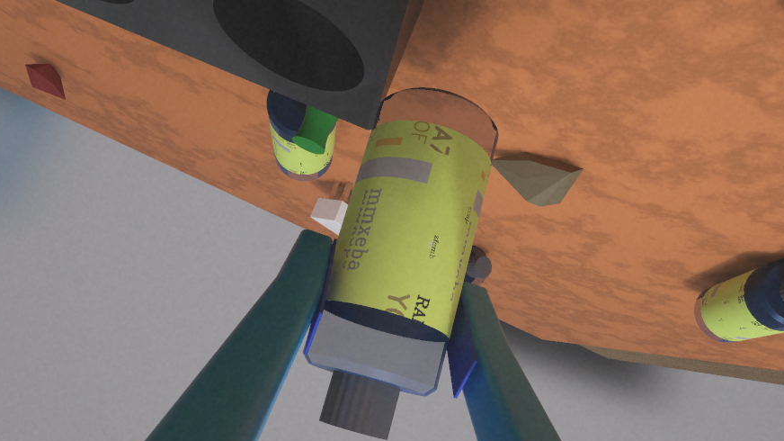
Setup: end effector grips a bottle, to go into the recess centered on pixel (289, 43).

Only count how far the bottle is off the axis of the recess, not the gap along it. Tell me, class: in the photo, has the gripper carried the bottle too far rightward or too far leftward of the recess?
It has carried it too far rightward.

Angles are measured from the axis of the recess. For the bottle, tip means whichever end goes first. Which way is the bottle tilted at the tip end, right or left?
Left

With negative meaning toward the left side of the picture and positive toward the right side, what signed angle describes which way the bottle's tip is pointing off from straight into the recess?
-4.3°

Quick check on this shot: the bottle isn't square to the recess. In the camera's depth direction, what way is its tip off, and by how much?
Away from the camera, 4.2°
